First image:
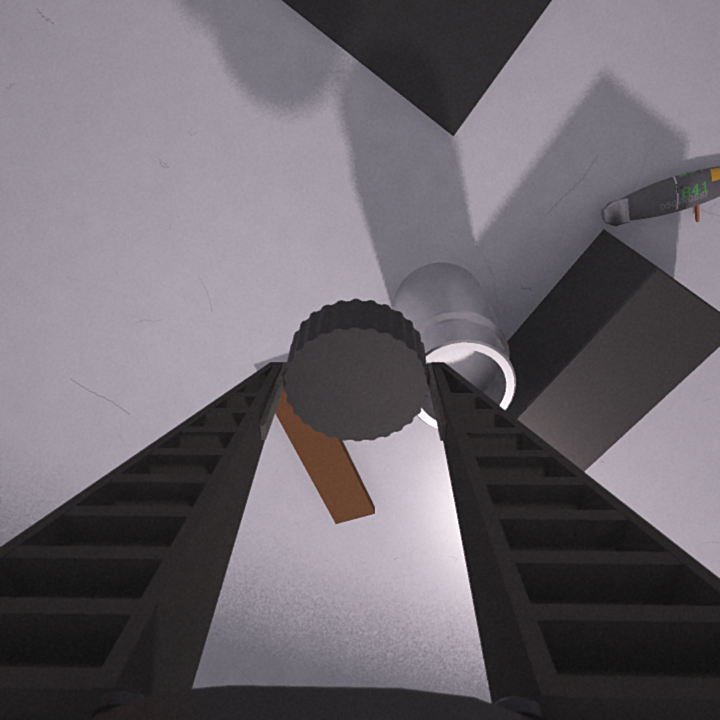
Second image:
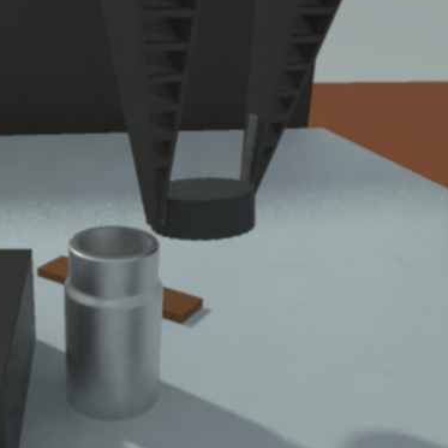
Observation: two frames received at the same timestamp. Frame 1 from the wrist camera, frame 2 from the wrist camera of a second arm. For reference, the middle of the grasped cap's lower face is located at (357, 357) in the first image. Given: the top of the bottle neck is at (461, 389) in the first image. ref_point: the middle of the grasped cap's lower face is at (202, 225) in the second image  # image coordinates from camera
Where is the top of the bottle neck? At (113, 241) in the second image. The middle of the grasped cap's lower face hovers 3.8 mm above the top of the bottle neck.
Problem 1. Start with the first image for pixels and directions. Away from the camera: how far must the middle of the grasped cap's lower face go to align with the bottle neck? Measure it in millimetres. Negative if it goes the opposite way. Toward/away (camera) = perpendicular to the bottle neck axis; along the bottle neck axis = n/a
17.5
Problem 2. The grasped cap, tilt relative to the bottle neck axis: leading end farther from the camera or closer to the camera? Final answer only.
closer
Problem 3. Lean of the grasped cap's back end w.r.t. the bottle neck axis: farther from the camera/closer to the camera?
farther
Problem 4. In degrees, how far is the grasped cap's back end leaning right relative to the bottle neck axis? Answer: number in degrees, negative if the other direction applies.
-1
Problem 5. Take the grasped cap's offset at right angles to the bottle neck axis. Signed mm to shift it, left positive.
-29.8 mm
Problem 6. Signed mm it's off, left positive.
29.8 mm
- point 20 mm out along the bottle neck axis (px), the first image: (471, 427)
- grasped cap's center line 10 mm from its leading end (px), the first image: (356, 378)
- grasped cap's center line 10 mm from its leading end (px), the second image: (202, 200)
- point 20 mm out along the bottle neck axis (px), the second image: (114, 190)
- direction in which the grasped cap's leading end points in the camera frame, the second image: [0.05, 0.96, 0.28]
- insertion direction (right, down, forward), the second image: [-0.02, 0.93, 0.37]
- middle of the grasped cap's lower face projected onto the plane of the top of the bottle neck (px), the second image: (202, 234)
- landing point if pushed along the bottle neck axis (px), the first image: (357, 351)
